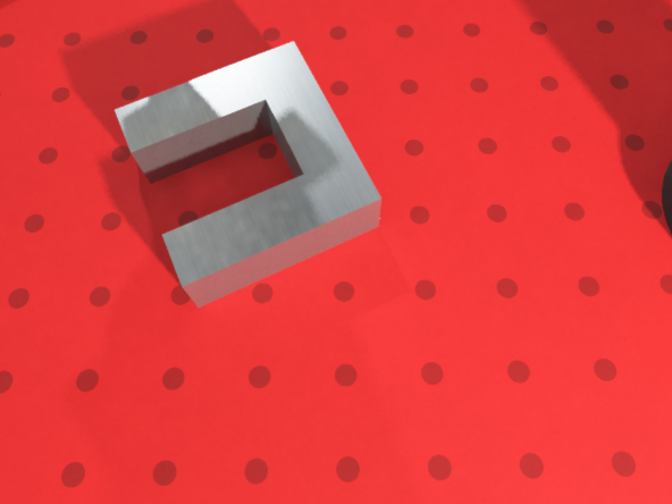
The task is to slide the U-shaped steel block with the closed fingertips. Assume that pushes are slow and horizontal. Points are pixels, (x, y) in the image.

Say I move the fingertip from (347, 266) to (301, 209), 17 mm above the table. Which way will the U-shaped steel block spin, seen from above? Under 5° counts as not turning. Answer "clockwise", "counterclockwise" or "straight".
straight
